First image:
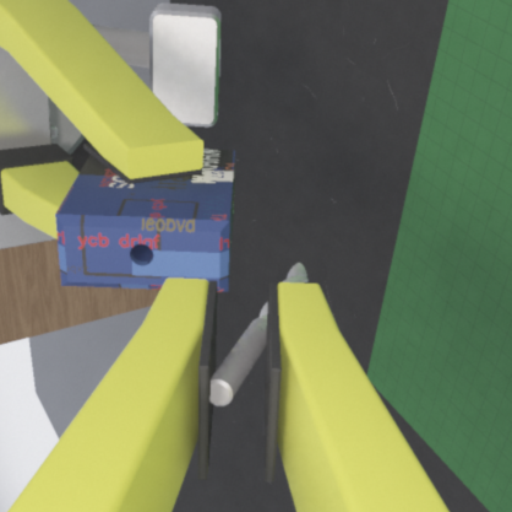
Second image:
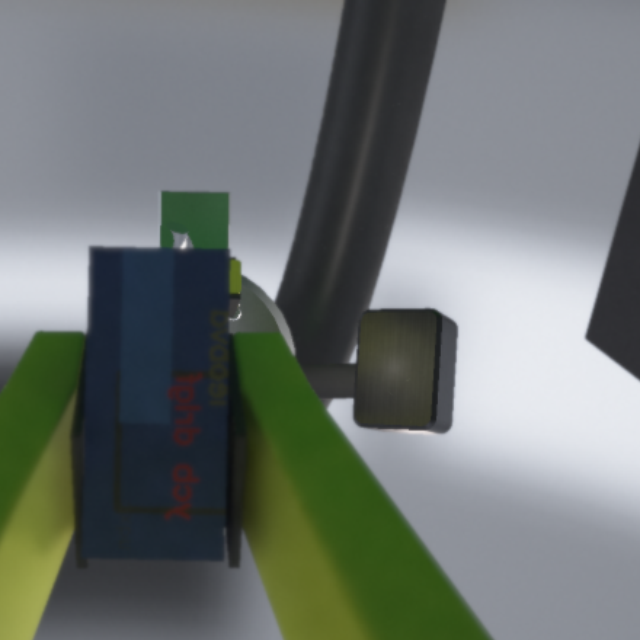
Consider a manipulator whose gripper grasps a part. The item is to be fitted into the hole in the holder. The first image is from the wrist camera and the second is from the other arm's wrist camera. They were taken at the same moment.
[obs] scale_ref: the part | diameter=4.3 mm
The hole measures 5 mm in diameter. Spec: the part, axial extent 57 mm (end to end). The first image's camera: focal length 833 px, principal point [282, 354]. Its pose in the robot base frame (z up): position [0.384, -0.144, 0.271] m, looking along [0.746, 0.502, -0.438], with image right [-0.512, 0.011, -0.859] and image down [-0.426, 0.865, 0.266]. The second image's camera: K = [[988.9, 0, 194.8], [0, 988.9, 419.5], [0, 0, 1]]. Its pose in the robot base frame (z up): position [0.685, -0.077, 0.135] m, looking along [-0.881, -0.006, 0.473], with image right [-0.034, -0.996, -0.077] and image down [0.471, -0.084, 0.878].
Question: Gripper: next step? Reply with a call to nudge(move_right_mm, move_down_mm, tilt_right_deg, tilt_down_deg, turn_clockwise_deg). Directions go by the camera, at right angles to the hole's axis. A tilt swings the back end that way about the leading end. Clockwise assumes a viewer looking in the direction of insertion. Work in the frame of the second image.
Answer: nudge(-1.2, 33.3, -5, -15, 0)
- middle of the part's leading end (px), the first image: [301, 272]
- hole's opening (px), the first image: [141, 254]
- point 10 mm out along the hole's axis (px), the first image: [135, 274]
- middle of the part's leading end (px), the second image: [177, 227]
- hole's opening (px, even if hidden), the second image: [169, 416]
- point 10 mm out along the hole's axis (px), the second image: [170, 417]
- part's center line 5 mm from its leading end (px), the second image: [179, 240]
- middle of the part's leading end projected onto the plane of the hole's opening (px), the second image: [176, 219]
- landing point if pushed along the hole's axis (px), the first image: [300, 258]

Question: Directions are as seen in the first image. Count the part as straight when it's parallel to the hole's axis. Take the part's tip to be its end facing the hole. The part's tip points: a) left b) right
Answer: b

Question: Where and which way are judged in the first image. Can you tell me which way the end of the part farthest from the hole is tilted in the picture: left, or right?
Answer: Left
